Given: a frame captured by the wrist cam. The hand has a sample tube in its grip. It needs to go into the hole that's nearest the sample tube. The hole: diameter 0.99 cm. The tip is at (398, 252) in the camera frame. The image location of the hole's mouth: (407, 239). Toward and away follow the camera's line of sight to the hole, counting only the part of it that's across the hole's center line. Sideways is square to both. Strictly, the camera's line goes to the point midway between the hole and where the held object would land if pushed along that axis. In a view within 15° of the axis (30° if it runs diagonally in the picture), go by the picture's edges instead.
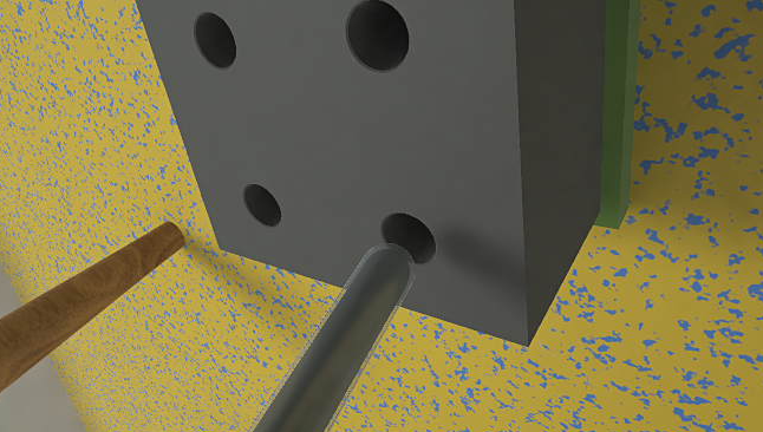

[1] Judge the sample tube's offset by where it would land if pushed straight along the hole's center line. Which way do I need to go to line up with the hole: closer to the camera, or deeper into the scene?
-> Deeper into the scene.

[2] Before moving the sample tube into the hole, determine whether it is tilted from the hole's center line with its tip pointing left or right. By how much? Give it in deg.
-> 8° left

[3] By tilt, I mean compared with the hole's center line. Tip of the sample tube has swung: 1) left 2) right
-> 1

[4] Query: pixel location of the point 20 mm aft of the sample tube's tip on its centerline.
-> (335, 355)

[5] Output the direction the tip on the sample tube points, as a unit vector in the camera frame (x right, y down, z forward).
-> [0.49, -0.57, 0.66]

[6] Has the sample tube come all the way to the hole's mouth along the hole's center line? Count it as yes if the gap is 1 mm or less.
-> no

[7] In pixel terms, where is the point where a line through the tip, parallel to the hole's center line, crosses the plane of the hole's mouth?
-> (420, 228)
